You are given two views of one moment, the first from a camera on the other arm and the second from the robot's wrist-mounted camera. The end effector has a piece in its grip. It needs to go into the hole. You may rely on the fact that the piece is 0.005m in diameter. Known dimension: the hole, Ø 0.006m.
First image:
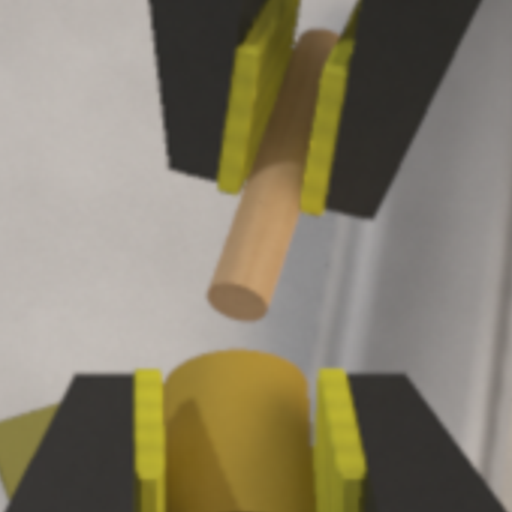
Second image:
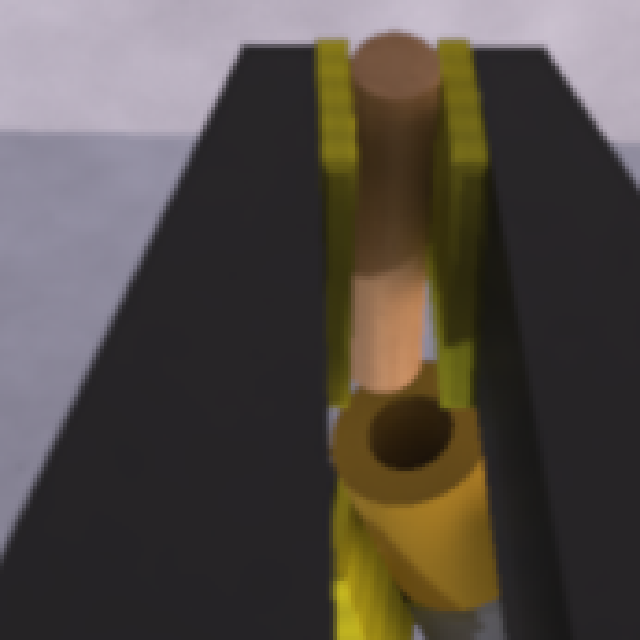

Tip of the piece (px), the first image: [236, 302]
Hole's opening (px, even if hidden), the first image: [235, 390]
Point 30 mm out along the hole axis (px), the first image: [226, 103]
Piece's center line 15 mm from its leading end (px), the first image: [284, 163]
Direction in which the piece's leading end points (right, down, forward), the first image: [-0.30, 0.75, -0.59]
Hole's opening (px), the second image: [410, 431]
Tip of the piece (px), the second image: [382, 359]
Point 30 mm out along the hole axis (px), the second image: [278, 152]
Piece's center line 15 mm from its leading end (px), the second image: [388, 217]
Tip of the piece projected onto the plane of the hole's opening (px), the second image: [415, 430]
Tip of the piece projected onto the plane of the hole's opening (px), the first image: [239, 391]

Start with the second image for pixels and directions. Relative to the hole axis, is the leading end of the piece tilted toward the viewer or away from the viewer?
Away

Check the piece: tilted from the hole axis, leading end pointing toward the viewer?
No

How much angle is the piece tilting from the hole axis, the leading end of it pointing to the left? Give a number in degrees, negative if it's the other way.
15

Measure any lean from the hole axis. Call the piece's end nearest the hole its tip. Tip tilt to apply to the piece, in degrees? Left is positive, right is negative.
-15°
